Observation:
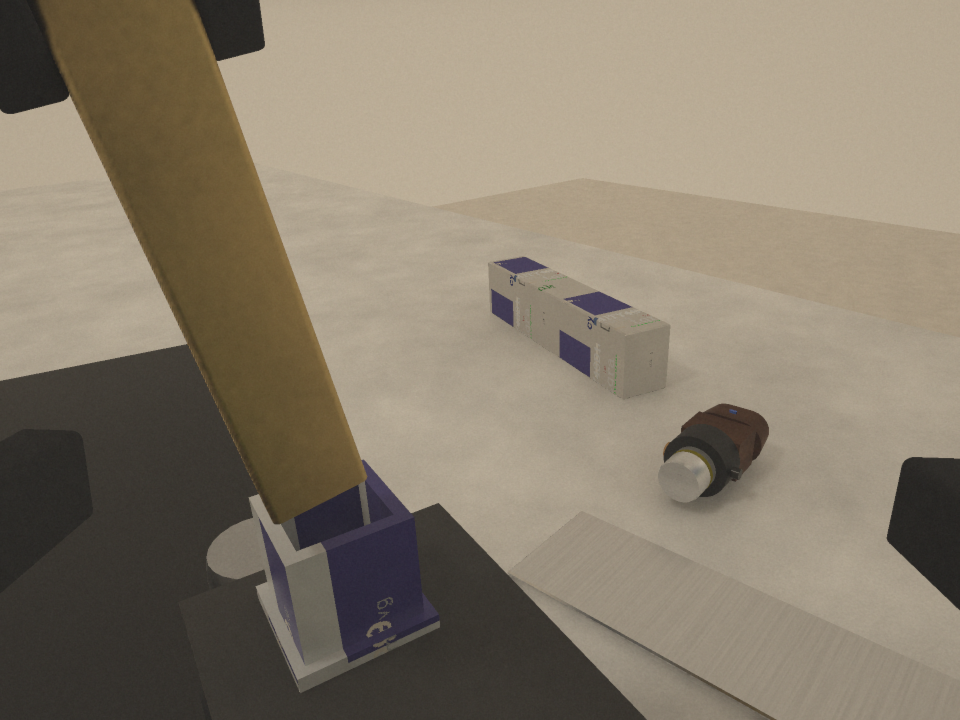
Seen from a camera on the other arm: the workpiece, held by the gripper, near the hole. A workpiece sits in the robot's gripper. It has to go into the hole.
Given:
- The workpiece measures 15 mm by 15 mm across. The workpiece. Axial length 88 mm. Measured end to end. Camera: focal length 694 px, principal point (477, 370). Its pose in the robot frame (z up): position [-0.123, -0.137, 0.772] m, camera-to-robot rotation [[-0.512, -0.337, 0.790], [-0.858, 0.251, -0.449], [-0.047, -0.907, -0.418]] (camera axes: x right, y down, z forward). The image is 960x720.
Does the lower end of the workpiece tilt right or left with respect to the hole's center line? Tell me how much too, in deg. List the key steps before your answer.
Lower end at (308, 477)
50 mm back along its center line: (173, 156)
If it were straight, that would be at (248, 140)
The difference has a component of 76.0 px left
At about 8.64 px/mm, that's 76.0 / 8.64 = 8.8 mm
Its rear end leans asin(8.8 / 50) = 10° that way, so its lower end points right
So: right, 10 degrees

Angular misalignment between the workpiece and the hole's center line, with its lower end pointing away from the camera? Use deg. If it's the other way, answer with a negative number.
3

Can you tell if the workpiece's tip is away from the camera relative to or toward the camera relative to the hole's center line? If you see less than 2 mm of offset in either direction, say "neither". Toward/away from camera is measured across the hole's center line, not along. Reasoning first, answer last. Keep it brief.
Lower end at (308, 477), hole at (328, 506)
Gap along the axis ≈ 12.0 mm
Pushed straight in, it lands at (318, 539)
Its miss has a component of 30.1 px toward the camera
Scale that way ≈ 3.5 px/mm
Offset = 30.1 / 3.5 = 8.6 mm
So: toward

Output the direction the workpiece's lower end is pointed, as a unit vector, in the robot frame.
[0.01, -0.18, -0.98]

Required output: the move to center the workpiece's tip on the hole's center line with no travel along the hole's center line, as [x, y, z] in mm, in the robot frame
[7.8, -4.5, 0.0]

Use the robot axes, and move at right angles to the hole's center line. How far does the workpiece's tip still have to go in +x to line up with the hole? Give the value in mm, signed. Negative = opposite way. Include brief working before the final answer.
Move right ≈ 2.5 mm, along [-0.24, -0.97, 0.00]
Move away from the camera ≈ 8.6 mm, along [0.97, -0.24, 0.00]
x: 2.5 × -0.24 + 8.6 × 0.97 = 7.7 mm
So: 7.7

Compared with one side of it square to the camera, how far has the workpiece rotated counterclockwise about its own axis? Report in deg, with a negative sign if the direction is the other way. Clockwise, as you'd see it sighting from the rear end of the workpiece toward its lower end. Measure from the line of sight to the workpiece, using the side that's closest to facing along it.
5
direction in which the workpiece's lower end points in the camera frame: [0.20, 0.84, 0.50]
